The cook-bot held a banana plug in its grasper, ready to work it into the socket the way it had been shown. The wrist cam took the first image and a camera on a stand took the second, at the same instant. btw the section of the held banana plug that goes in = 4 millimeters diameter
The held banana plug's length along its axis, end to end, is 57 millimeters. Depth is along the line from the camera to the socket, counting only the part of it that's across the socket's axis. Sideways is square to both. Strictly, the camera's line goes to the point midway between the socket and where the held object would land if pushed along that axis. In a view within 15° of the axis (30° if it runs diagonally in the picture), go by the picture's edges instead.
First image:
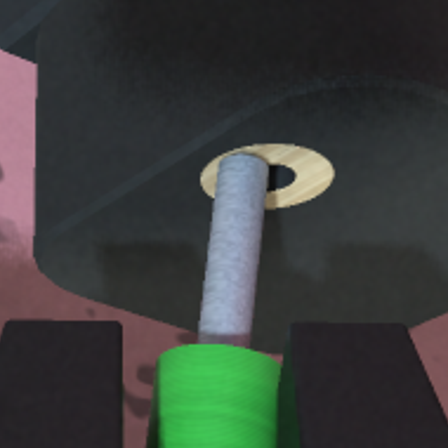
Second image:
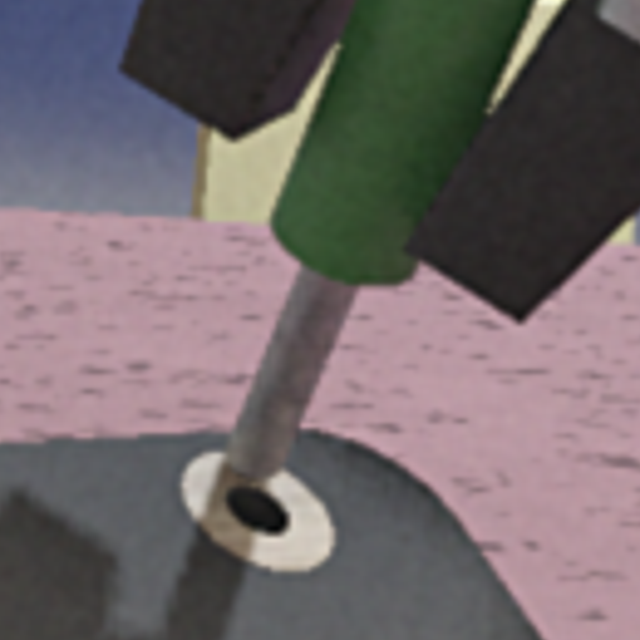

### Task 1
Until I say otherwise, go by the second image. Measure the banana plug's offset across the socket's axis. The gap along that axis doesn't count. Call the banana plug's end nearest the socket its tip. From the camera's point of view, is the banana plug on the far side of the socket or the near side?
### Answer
The far side

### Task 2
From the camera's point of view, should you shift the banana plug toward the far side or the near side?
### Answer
The near side

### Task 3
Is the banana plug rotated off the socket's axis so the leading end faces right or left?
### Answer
Right

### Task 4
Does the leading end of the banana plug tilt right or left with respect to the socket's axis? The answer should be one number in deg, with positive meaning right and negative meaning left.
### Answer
7.2

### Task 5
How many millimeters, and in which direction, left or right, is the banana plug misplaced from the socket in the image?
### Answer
2.0 mm, left

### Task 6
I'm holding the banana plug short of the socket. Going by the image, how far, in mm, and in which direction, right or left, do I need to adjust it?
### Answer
2.0 mm, right

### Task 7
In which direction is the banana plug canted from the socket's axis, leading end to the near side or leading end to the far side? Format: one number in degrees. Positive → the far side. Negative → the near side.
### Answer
-0.5
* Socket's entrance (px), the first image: [266, 177]
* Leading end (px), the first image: [244, 161]
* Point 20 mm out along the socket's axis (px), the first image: [274, 408]
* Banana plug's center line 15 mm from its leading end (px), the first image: [224, 334]
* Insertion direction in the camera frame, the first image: [0.01, -0.95, 0.32]
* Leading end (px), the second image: [249, 467]
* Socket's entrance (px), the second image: [257, 511]
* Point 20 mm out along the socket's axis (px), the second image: [401, 278]
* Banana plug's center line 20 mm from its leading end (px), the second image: [355, 214]
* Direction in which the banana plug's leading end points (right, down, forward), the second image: [-0.23, 0.70, 0.68]
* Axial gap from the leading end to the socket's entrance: 0.3 mm
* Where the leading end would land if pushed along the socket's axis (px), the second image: [247, 470]
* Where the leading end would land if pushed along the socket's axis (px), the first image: [244, 157]

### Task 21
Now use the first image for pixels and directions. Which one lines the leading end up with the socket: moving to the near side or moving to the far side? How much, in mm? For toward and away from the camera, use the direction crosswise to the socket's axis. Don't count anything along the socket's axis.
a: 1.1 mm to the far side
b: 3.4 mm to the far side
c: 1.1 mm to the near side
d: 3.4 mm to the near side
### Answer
b

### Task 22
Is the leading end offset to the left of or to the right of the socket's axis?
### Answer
Left

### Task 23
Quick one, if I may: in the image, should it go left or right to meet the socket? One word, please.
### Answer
right
